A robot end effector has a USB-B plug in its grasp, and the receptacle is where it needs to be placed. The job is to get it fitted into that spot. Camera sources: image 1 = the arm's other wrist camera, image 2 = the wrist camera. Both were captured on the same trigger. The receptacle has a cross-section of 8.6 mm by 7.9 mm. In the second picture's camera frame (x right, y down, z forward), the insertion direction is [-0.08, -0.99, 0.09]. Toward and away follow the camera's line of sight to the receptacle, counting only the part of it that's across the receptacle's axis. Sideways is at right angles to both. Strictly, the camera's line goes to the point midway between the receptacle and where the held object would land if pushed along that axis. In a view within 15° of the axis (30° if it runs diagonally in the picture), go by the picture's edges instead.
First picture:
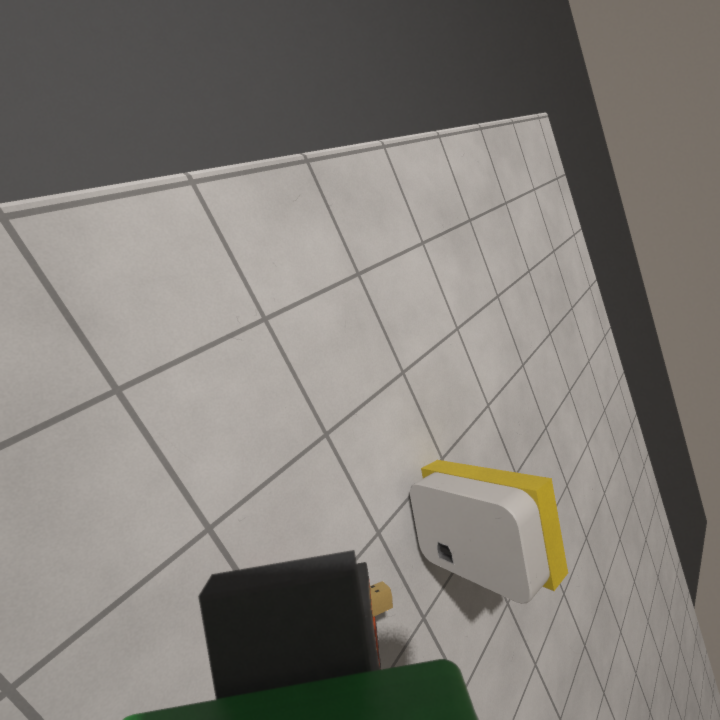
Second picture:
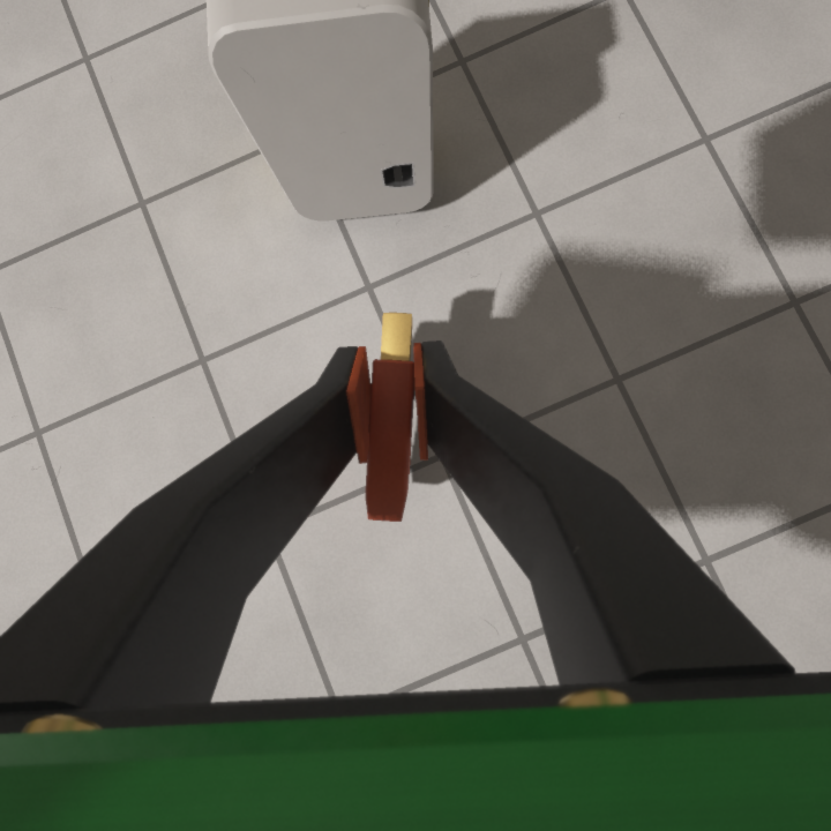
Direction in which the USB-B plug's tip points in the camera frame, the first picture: [0.87, -0.02, 0.50]

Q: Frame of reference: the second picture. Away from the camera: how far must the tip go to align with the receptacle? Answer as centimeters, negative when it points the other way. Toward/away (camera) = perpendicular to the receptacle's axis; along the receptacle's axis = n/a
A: +0.13

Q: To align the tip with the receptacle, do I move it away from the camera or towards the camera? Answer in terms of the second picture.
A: Away
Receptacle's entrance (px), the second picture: (398, 176)

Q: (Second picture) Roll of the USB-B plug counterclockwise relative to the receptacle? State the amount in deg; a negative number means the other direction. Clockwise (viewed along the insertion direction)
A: -1

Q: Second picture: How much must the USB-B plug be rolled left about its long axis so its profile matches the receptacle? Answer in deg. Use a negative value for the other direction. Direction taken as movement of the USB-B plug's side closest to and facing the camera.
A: +1
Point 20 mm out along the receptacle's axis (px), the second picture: (403, 247)
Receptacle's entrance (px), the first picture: (444, 552)
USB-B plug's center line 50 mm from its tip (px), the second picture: (387, 506)
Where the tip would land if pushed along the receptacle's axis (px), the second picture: (387, 174)
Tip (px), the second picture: (398, 315)
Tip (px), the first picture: (387, 593)
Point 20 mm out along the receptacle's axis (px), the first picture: (416, 574)
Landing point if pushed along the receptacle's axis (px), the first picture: (445, 547)

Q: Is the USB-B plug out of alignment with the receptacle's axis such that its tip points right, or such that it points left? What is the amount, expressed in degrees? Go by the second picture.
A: Right, 8°

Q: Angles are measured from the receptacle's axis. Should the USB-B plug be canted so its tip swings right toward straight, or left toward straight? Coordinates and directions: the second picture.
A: Left

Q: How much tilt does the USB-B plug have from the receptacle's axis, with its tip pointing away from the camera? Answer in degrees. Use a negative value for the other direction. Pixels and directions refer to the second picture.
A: -8

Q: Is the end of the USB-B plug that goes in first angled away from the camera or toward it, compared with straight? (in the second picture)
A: toward

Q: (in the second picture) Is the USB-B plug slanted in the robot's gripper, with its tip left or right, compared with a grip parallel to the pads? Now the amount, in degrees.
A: Right, 7°

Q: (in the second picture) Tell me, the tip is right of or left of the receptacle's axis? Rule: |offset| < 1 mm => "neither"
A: Left

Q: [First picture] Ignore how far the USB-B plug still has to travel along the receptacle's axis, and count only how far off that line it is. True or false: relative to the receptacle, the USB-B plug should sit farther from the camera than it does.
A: True

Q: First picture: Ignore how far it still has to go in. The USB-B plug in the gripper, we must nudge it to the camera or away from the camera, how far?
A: Away from the camera, 2.9 mm.
